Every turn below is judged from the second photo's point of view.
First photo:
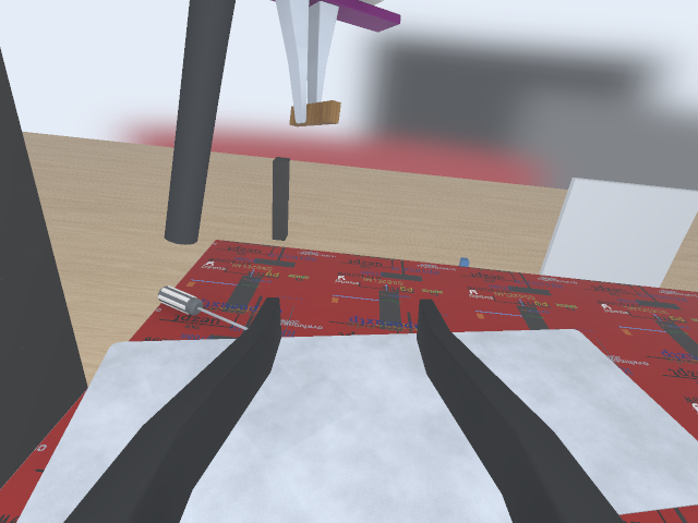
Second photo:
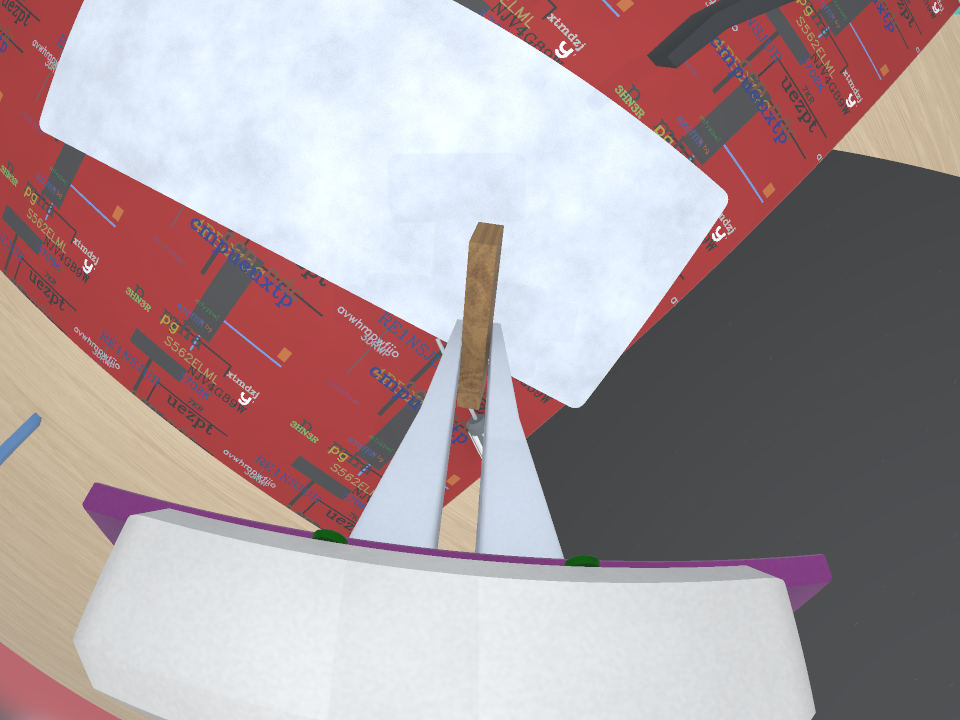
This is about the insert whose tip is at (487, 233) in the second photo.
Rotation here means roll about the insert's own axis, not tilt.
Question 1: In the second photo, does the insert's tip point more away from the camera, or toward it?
toward
